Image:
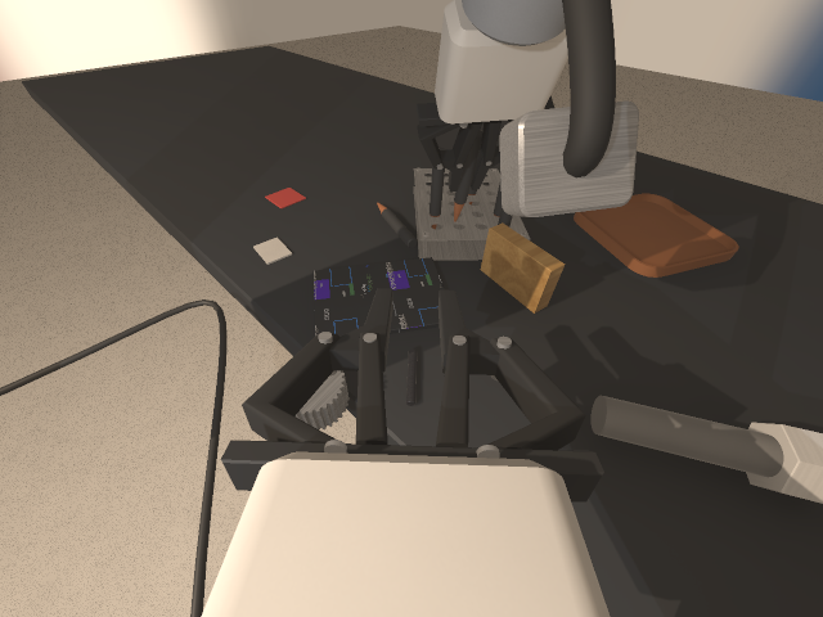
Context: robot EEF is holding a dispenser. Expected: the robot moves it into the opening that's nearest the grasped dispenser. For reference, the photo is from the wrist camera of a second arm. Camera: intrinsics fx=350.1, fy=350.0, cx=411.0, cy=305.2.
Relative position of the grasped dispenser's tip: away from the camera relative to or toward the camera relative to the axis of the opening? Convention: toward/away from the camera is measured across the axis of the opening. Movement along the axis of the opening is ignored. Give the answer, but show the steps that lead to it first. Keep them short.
Tip at (455, 221), opening at (459, 225)
Gap along the axis ≈ 1.3 mm
Pushed straight in, it lands at (454, 222)
Its miss has a component of 2.9 px away from the camera
Scale that way ≈ 0.59 px/mm
Offset = 2.9 / 0.59 = 4.9 mm
Answer: Away
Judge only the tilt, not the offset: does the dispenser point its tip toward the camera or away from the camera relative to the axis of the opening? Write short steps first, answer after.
If it were straight, the dispenser would be seen about 58° from end-on
It's seen about 54° from end-on
Its upper end leans 58 - 54 = 4° toward the camera, so its tip points away from the camera
Answer: Away
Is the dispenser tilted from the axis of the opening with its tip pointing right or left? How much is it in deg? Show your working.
Tip at (455, 221)
50 mm back along its center line: (467, 172)
If it were straight, that would be at (461, 168)
The difference has a component of 5.7 px right
At about 1.22 px/mm, that's 5.7 / 1.22 = 4.7 mm
Its upper end leans asin(4.7 / 50) = 5° that way, so its tip points left
Answer: Left, 5°
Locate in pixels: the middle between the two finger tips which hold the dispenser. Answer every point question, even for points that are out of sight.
(463, 186)
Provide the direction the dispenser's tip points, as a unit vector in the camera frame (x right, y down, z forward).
[-0.10, 0.62, 0.78]
